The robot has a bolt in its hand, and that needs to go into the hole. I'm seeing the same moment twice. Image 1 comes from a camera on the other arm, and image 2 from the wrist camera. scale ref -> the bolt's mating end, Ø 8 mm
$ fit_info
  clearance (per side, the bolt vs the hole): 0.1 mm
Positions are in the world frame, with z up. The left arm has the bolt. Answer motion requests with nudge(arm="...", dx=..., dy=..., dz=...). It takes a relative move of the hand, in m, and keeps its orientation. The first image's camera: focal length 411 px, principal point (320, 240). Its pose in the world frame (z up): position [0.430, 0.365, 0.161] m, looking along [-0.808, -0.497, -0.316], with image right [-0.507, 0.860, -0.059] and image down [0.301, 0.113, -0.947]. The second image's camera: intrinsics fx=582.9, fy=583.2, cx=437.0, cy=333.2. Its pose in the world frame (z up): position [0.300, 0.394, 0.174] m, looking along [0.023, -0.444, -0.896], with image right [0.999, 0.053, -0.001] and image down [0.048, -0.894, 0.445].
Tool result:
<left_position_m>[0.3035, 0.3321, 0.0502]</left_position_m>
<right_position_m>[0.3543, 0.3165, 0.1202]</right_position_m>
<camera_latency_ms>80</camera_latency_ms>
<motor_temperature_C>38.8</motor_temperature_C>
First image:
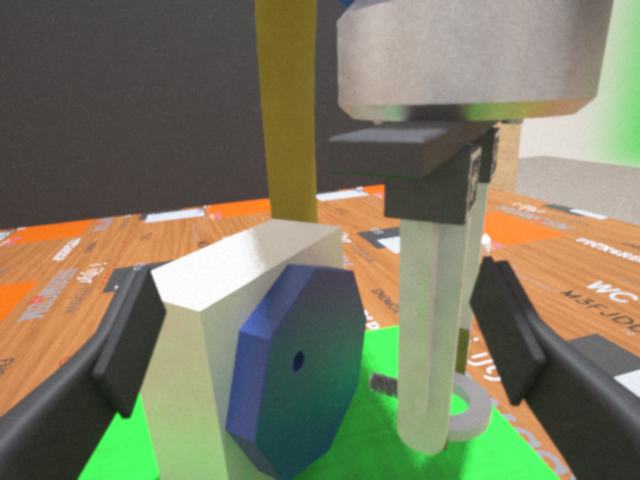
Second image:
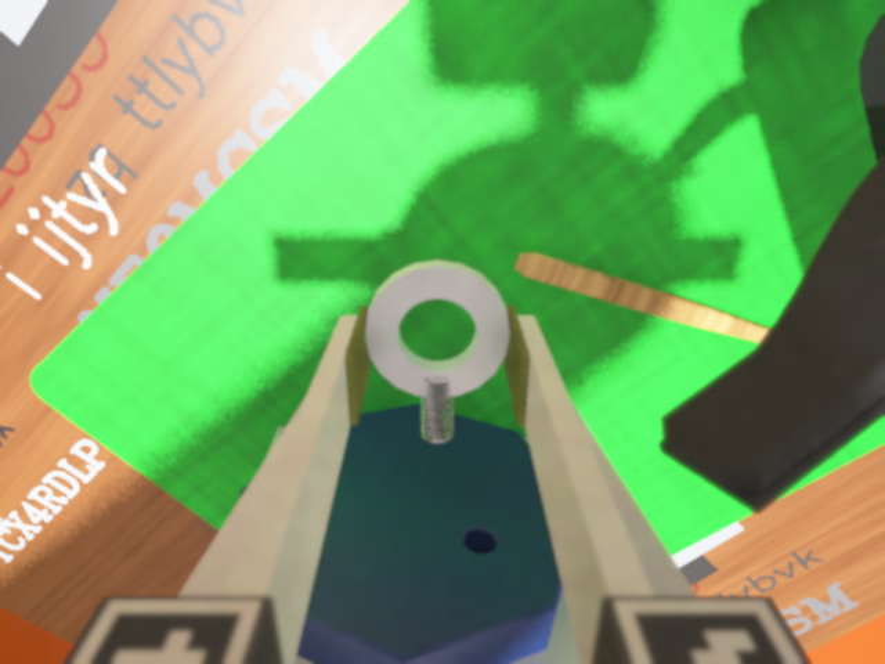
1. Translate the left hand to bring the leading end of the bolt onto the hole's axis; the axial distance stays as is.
nudge(arm="left", dx=0.0123, dy=0.0000, dz=0.0089)
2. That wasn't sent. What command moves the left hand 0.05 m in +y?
nudge(arm="left", dx=0.0000, dy=0.0500, dz=0.0000)
